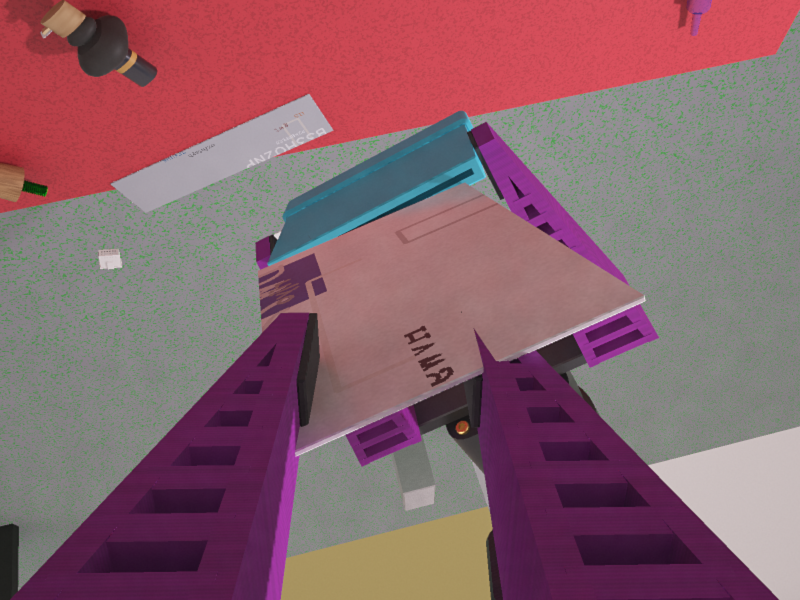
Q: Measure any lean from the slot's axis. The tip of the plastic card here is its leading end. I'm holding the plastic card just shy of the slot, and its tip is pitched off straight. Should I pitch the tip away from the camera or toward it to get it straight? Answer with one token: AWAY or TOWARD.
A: TOWARD
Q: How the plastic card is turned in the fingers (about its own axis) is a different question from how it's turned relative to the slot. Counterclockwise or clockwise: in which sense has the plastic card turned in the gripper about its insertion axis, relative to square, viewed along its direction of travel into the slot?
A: Counterclockwise
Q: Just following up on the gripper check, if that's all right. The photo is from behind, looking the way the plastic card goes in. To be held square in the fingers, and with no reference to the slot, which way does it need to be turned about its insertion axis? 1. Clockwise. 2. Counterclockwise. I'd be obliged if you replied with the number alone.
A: 1
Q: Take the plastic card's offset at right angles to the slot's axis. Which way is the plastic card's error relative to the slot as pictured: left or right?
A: Left
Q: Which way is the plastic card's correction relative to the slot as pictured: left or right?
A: Right
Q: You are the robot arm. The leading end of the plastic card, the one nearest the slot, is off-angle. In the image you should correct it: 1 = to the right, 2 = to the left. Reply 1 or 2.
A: 1
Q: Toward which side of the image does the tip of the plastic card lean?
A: Left
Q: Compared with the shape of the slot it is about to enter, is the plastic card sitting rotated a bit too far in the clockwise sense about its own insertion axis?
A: Yes
